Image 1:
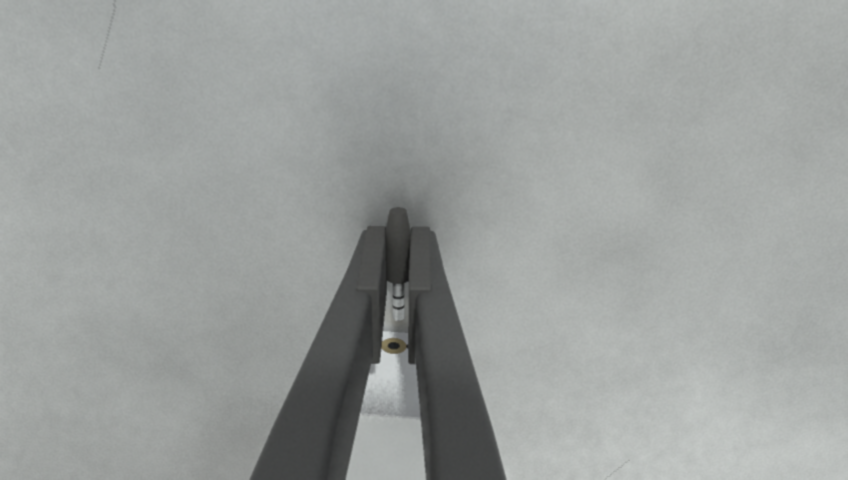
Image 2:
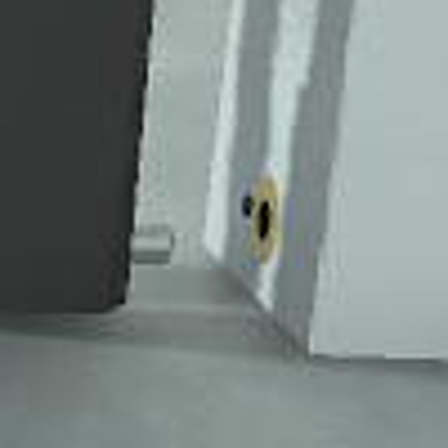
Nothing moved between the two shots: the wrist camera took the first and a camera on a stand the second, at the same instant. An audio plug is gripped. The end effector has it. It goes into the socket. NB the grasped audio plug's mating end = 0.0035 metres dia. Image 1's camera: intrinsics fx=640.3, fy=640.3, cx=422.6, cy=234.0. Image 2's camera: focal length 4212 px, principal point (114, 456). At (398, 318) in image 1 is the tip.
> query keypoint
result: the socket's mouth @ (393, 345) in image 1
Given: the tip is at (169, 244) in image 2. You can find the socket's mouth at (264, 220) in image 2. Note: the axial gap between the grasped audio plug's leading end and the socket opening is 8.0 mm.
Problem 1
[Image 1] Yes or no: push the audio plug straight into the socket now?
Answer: No. Swing the audio plug's back end 3° right, pivoting on its tip. Move the audio plug 0.9 mm left and 2.7 mm to the near side. Then push it straight in.
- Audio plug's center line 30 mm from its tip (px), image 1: (398, 227)
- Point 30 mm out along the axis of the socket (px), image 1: (398, 258)
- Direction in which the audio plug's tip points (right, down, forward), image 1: [-0.01, 0.89, 0.45]
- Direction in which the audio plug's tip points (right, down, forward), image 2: [0.95, 0.00, 0.31]
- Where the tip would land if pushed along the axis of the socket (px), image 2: (257, 248)
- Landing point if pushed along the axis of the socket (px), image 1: (397, 340)

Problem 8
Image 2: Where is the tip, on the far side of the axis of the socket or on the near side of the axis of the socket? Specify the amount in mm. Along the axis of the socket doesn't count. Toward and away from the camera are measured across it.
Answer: Far side, 1.5 mm

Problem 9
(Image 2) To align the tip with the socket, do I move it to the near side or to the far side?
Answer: Near side
